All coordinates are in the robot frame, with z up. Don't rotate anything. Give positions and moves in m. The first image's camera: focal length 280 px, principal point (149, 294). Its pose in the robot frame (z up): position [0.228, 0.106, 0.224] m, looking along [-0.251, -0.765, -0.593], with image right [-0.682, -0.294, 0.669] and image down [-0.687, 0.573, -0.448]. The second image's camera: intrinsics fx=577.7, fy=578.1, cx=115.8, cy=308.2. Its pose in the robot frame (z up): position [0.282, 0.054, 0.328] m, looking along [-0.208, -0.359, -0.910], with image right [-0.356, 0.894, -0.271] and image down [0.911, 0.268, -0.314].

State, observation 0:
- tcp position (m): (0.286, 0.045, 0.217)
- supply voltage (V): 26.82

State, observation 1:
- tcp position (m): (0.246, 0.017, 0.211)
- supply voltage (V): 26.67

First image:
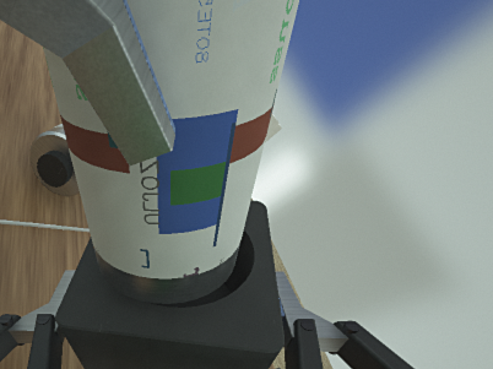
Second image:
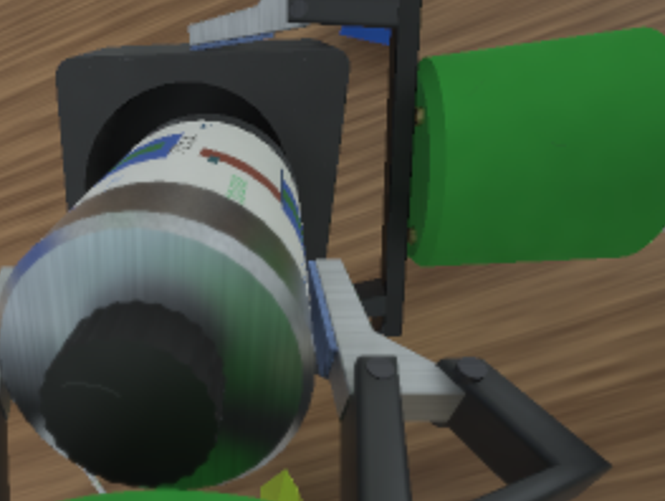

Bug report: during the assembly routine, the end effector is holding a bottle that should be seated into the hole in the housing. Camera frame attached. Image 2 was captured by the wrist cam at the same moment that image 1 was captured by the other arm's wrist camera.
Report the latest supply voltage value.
26.67 V
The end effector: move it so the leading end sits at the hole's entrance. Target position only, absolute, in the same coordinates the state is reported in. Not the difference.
(0.244, 0.010, 0.214)
